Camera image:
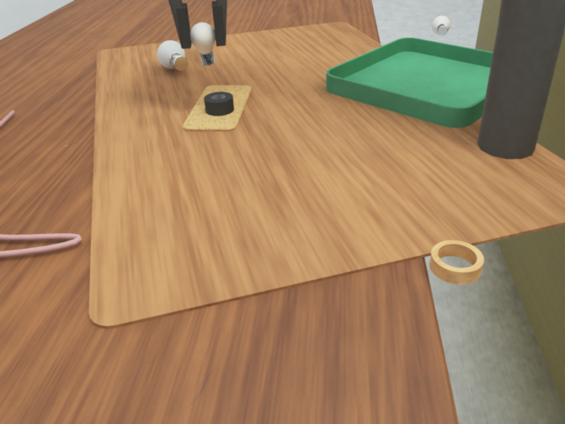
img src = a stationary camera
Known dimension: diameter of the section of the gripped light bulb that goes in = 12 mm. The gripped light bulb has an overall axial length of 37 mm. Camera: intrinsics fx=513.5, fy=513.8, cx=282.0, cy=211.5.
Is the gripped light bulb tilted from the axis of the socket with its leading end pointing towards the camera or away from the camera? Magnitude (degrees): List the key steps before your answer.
If it were straight, the gripped light bulb would be seen about 72° from end-on
It's seen about 65° from end-on
Its upper end leans 72 - 65 = 7° towards the camera, so its leading end points away from the camera
So: away, 7°
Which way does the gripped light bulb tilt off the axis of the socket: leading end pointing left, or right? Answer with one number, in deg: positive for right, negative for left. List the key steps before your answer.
Leading end at (208, 63)
30 mm back along its center line: (202, 31)
If it were straight, that would be at (204, 30)
The difference has a component of 2.8 px left
At about 1.13 px/mm, that's 2.8 / 1.13 = 2.5 mm
Its upper end leans asin(2.5 / 30) = 5° that way, so its leading end points right
So: 5
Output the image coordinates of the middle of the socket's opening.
(218, 97)
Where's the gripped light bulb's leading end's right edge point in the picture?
(214, 62)
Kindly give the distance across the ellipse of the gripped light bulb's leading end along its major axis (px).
12 px
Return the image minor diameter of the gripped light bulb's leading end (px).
5 px
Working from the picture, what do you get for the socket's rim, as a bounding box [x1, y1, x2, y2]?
[211, 94, 225, 99]
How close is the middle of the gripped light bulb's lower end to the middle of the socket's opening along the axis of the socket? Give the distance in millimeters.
26.1 mm
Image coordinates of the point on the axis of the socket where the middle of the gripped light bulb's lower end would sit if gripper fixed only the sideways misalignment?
(215, 69)
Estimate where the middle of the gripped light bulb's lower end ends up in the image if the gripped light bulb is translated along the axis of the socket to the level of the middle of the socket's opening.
(211, 90)
